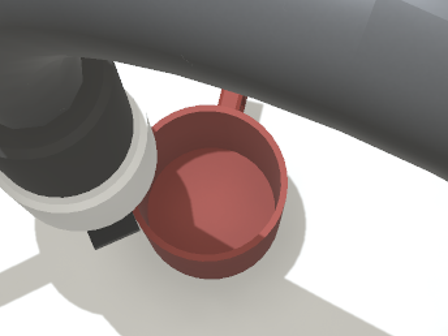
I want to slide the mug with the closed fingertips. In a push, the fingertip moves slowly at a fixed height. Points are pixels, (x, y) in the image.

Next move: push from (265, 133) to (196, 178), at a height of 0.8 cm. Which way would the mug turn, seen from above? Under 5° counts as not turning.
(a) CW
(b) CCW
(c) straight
b
